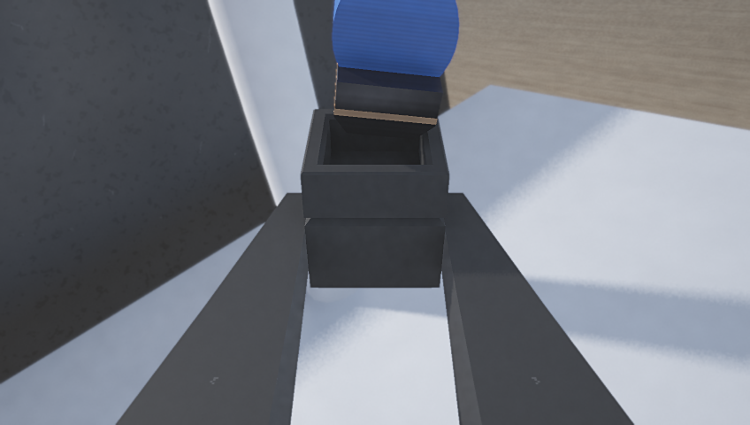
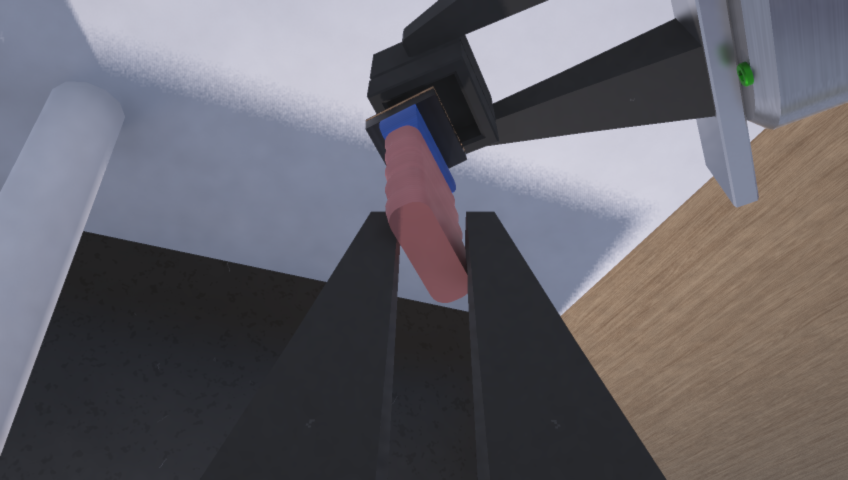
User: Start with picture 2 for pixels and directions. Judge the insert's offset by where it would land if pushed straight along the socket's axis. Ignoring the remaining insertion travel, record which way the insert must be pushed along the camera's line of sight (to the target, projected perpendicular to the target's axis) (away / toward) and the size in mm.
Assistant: Toward, 1.0 mm
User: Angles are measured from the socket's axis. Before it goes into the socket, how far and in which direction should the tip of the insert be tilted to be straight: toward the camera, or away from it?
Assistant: 9° toward the camera
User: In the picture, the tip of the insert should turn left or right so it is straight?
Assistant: right
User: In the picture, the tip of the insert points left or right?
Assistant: left
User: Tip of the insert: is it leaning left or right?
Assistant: Left.
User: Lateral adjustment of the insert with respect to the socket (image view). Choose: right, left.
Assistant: Right
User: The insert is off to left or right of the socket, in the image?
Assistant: Left
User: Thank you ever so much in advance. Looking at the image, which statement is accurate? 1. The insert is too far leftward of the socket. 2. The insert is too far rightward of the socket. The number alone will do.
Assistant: 1
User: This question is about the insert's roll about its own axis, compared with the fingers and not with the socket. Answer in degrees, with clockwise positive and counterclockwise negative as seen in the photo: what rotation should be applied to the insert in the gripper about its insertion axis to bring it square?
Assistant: +26°
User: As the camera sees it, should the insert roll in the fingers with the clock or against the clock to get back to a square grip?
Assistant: with the clock
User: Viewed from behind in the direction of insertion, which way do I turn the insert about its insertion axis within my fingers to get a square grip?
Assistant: Clockwise
